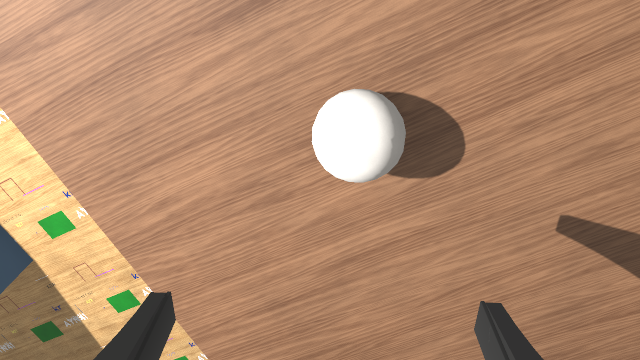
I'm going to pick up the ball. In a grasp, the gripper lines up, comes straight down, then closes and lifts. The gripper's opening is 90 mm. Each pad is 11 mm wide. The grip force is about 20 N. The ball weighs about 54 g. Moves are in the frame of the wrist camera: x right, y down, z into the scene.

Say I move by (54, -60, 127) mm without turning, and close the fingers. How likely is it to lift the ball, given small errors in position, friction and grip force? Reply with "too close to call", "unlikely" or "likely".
unlikely

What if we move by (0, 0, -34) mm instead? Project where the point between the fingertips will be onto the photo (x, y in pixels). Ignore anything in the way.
(325, 354)

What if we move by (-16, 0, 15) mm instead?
(274, 297)
